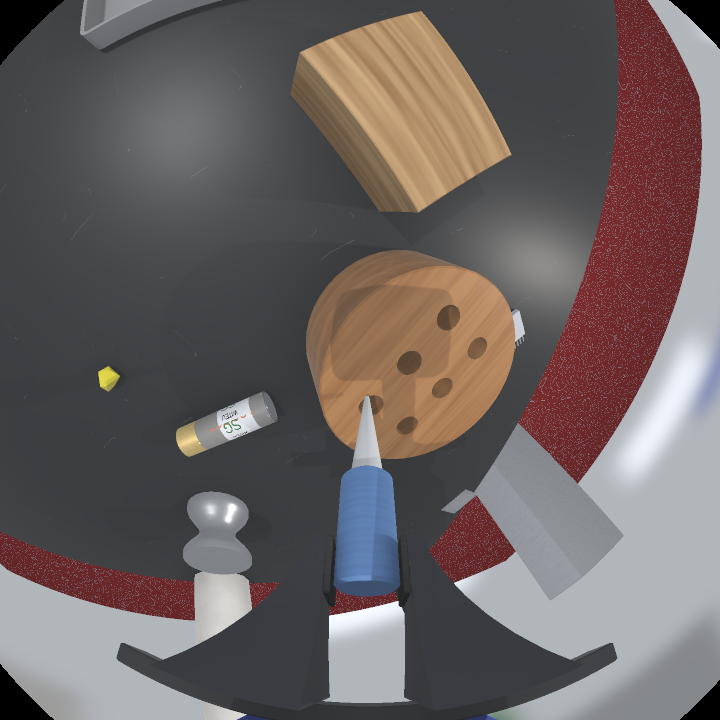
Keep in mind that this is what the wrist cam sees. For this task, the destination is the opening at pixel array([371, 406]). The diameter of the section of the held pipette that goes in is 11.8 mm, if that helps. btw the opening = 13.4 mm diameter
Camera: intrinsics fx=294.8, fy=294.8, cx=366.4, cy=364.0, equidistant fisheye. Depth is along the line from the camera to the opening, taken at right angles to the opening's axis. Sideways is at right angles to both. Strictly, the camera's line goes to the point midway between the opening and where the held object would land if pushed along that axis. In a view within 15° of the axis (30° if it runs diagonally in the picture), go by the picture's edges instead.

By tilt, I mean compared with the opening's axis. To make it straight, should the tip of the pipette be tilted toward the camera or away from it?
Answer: The tip should be tilted 7° toward the camera.
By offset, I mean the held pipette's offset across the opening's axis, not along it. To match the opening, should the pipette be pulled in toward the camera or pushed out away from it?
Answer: Pushed out
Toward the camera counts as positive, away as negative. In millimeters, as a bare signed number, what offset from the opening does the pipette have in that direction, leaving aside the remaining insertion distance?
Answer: 10.9
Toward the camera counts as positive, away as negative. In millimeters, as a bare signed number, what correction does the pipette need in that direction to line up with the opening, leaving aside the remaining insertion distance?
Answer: -10.9
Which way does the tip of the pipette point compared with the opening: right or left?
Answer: Right
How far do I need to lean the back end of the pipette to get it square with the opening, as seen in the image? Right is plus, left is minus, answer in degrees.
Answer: 16°
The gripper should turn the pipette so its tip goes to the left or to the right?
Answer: So the tip goes to the left.
